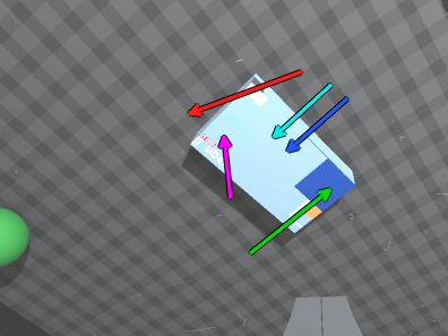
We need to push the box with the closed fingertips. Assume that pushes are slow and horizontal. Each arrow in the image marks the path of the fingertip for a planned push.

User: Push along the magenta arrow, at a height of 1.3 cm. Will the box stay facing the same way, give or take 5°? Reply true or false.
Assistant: false
